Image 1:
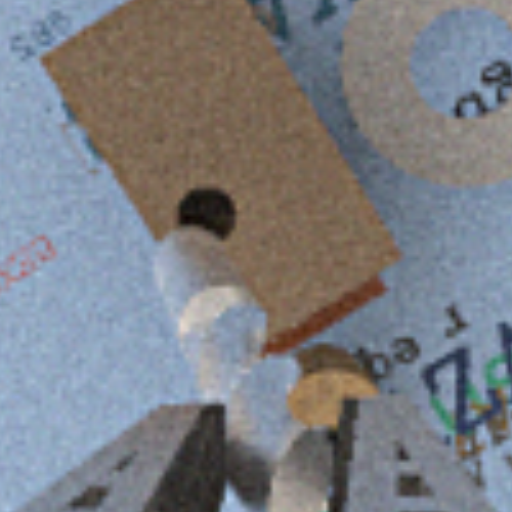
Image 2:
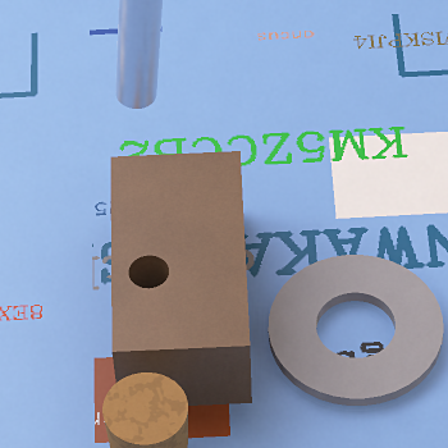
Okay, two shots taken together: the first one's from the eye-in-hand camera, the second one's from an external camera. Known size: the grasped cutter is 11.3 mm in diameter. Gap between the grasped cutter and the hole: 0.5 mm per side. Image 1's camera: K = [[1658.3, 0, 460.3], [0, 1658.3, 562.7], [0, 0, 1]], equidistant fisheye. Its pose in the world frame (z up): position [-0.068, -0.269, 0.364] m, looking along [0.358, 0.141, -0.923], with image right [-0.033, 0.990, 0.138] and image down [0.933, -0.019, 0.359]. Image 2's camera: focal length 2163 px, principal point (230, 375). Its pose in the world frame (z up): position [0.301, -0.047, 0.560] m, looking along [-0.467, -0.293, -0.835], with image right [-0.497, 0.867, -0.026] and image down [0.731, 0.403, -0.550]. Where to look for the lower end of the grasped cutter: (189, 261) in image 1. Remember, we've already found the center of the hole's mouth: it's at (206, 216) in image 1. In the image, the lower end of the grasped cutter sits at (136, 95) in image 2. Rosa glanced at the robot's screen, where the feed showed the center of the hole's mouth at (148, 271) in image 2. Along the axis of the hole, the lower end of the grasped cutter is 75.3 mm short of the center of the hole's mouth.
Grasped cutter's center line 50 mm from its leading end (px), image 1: (220, 325)
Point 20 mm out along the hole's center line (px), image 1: (205, 232)
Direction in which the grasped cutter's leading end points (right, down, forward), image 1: [-0.24, -0.34, 0.91]
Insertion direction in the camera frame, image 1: [-0.14, -0.36, 0.92]
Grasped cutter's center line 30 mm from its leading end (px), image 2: (139, 23)
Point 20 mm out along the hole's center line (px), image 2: (144, 231)
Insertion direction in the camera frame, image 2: [0.03, 0.55, 0.83]
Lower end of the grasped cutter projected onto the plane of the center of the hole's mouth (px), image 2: (151, 258)
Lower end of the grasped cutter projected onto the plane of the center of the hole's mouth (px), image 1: (196, 192)

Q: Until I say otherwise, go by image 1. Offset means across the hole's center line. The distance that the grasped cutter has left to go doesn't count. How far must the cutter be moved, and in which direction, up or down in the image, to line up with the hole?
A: 5 mm down

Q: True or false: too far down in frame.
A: False

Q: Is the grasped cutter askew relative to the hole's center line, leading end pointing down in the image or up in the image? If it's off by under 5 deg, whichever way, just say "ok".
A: ok

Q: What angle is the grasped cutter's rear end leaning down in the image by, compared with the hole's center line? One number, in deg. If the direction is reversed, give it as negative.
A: -1

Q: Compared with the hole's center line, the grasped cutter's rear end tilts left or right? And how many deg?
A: Right, 6 deg

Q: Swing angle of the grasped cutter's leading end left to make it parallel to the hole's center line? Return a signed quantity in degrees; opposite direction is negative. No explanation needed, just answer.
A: -6
